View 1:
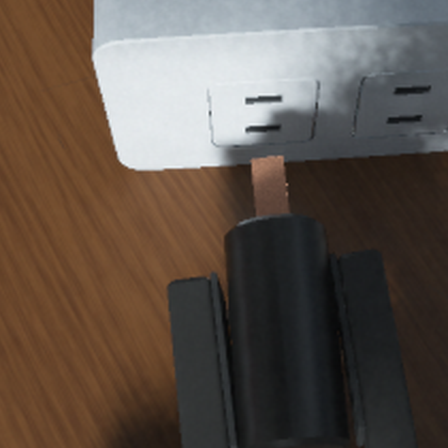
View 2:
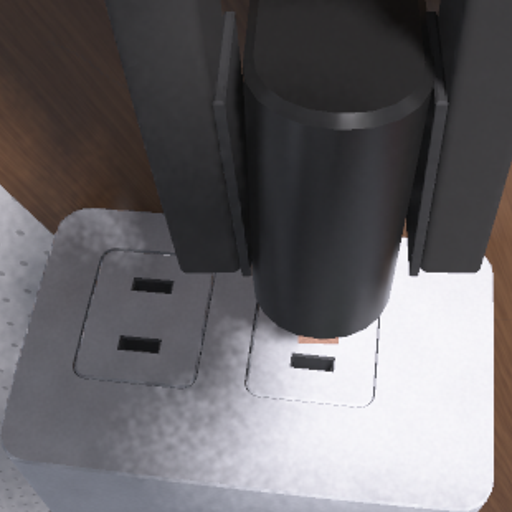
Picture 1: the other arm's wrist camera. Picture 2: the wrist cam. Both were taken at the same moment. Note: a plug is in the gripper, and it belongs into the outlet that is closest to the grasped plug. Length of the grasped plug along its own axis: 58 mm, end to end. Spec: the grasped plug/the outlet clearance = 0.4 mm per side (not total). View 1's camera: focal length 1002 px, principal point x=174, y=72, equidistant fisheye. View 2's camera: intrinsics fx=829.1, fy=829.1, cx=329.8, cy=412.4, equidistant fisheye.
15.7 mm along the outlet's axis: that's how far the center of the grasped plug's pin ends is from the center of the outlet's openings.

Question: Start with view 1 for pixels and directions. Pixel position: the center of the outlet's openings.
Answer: x=263, y=114
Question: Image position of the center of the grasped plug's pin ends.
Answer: x=269, y=172
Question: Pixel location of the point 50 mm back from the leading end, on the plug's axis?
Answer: x=292, y=416
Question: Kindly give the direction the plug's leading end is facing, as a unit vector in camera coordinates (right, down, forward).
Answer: [-0.05, -0.85, 0.52]
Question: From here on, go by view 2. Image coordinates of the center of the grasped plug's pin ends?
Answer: x=318, y=306
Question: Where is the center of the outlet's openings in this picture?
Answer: x=315, y=331
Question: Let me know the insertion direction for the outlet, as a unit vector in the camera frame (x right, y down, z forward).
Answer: [-0.07, 0.41, 0.91]
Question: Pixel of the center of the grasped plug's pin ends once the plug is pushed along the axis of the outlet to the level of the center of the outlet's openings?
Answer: x=313, y=353
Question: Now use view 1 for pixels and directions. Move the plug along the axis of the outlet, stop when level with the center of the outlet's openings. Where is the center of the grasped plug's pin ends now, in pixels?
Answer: x=263, y=104
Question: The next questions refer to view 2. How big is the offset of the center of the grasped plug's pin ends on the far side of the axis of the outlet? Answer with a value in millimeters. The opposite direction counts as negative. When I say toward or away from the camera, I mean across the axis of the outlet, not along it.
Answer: -4.5
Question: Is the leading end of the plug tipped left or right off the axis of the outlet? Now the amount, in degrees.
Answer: right, 1°
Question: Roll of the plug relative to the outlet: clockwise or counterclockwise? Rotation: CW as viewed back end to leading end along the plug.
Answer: counterclockwise
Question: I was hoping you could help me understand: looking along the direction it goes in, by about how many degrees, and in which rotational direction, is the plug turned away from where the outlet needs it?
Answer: 5° counterclockwise
